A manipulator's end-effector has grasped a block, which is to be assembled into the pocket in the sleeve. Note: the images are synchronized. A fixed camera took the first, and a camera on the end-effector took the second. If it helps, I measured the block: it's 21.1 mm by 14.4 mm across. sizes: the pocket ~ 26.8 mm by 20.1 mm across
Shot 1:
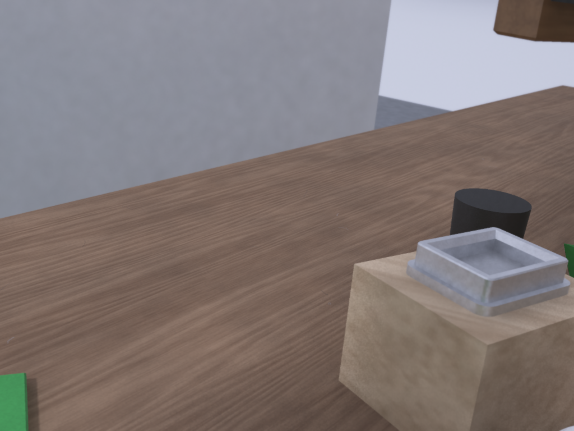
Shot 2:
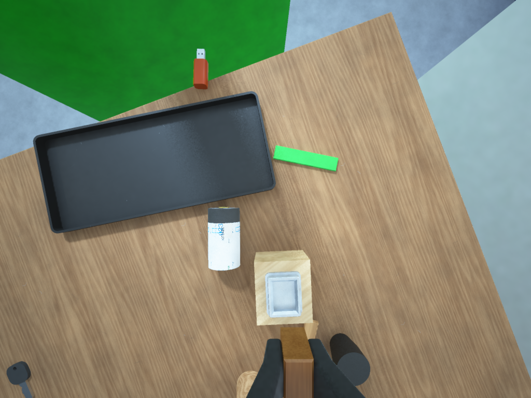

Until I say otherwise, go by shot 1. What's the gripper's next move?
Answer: Roll the block 3° counterclockwise, as seen from its back end. Then push it straight in.
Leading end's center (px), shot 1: (540, 38)
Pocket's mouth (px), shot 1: (492, 250)
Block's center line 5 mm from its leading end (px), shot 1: (544, 19)
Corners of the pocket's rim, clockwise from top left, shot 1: (436, 244), (496, 232), (549, 256), (488, 271)
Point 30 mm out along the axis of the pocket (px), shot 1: (513, 152)
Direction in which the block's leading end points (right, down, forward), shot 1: [-0.09, 0.94, 0.34]
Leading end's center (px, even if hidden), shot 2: (292, 343)
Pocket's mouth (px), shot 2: (284, 297)
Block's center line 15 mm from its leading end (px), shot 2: (295, 361)
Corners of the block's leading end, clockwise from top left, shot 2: (281, 327), (302, 327), (302, 359), (281, 359)
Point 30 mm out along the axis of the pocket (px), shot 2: (287, 315)
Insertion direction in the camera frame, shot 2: [0.00, 0.00, 1.00]
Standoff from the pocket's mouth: 61 mm
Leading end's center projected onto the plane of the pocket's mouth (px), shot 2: (283, 298)
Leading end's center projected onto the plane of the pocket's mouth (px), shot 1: (496, 250)
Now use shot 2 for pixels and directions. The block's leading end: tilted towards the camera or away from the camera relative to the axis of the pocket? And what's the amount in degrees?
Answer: 0°
